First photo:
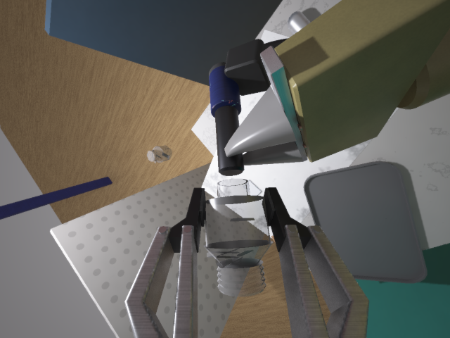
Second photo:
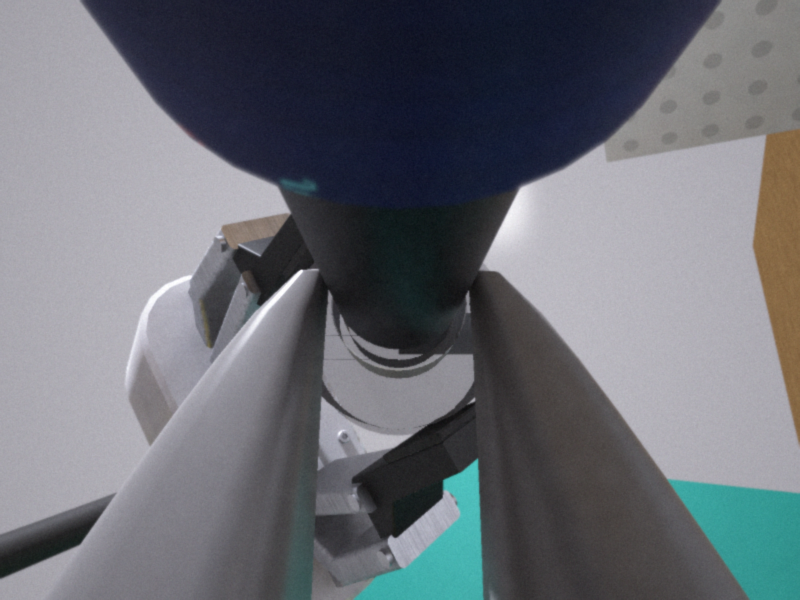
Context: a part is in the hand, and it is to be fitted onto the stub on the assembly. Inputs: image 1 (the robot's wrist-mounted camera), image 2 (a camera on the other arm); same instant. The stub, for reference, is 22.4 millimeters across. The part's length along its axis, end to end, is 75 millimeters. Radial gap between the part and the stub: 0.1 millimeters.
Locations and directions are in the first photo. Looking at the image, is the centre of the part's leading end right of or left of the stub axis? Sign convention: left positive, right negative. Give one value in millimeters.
-0.1
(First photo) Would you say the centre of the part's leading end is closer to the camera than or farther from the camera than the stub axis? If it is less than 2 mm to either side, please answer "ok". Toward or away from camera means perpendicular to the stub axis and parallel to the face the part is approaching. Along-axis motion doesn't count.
ok
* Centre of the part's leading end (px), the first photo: [232, 182]
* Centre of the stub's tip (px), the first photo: [231, 173]
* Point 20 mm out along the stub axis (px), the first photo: [233, 196]
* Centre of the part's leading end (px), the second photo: [398, 301]
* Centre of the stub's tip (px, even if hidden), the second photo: [398, 289]
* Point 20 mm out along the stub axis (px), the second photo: [398, 315]
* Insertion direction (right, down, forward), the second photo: [0.00, -0.26, -0.96]
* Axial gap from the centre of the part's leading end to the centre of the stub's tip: 8.5 mm
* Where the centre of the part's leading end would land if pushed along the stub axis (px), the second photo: [399, 289]
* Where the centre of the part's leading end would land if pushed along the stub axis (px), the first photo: [231, 172]
